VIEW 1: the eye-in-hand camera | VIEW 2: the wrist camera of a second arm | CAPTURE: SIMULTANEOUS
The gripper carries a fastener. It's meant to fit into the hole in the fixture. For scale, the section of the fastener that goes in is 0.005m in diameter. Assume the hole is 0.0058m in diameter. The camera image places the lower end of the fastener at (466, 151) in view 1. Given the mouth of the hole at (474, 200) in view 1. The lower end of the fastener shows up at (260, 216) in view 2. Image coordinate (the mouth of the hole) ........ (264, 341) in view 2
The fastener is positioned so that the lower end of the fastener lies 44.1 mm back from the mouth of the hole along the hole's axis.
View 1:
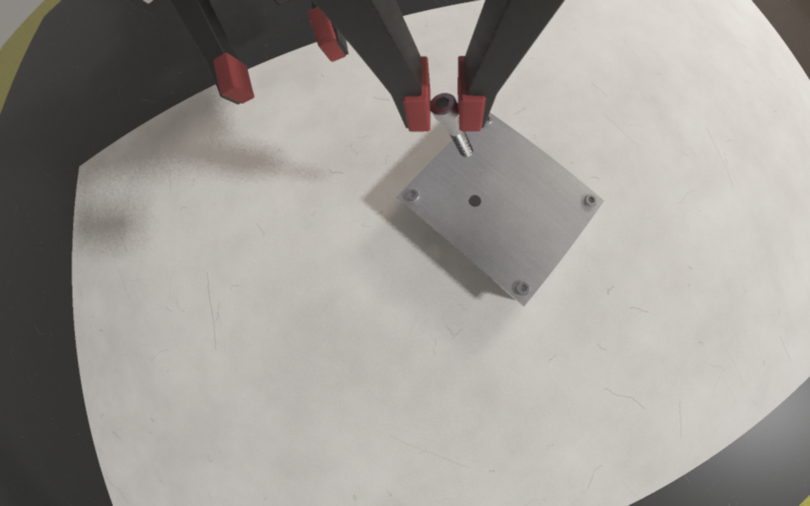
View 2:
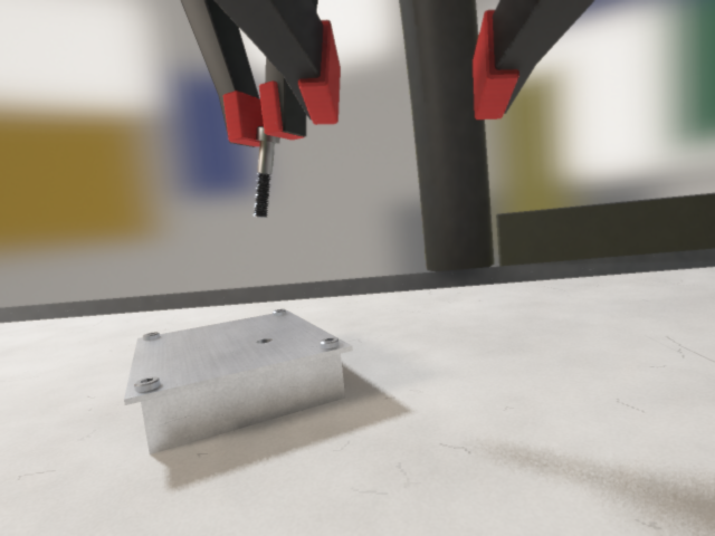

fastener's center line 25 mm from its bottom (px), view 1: (446, 110)
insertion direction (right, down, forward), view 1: [0.11, 0.22, 0.97]
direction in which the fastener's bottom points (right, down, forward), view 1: [0.37, 0.22, 0.90]
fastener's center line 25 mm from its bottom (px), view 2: (267, 141)
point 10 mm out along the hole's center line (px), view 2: (260, 313)
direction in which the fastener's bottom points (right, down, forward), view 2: [-0.15, 0.96, 0.23]
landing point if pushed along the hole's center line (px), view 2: (276, 342)
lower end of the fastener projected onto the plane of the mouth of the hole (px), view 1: (461, 198)

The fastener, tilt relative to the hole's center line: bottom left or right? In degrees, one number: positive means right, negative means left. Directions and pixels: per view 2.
-12

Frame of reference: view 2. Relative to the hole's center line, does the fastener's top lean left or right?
right

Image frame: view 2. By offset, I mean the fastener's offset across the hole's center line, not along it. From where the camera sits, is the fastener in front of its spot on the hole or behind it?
in front

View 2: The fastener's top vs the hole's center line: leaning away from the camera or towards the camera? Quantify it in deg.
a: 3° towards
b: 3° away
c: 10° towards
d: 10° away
c

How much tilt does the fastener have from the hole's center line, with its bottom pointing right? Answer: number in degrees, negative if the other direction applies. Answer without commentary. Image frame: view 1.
15

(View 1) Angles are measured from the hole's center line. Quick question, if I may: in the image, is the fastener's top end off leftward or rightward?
It is off 15° leftward.
